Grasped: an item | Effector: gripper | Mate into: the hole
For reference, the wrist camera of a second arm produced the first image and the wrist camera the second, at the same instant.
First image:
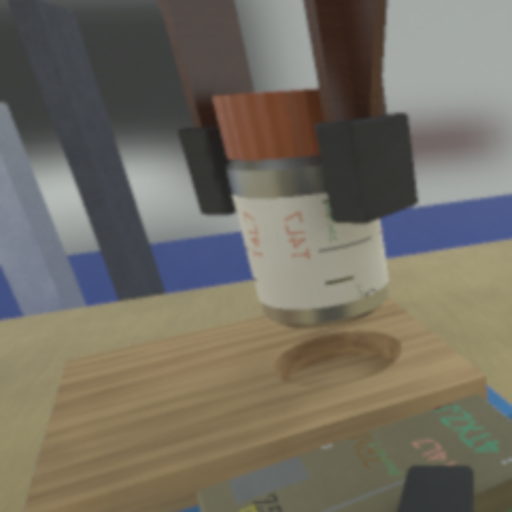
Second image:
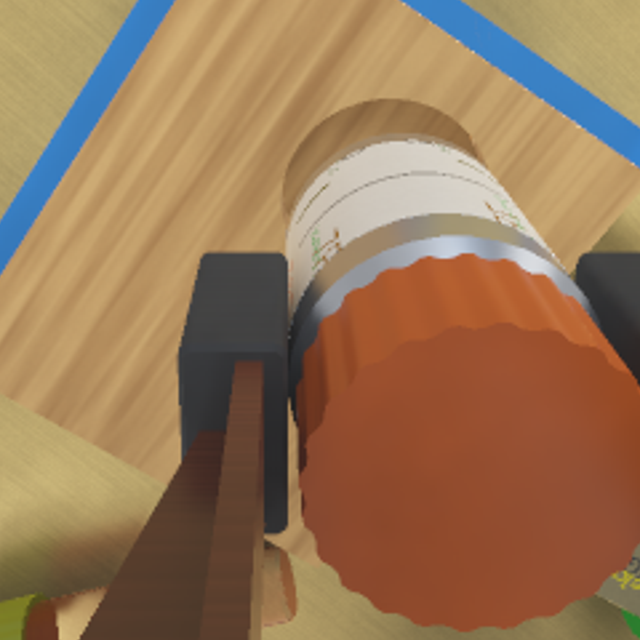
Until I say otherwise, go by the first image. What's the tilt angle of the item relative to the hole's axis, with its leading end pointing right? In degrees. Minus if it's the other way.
0

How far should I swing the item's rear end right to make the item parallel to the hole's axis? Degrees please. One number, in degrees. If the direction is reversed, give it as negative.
0

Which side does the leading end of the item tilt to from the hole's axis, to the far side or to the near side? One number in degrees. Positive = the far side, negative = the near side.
0
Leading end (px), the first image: (328, 307)
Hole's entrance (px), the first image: (338, 356)
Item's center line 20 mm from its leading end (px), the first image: (313, 227)
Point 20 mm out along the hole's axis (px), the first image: (324, 282)
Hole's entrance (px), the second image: (386, 200)
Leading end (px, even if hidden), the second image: (396, 234)
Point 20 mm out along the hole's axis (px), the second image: (404, 255)
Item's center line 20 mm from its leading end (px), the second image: (420, 304)
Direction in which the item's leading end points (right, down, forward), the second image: [0.00, -0.27, 0.96]
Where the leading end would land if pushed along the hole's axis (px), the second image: (385, 199)
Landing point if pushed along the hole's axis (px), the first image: (338, 355)
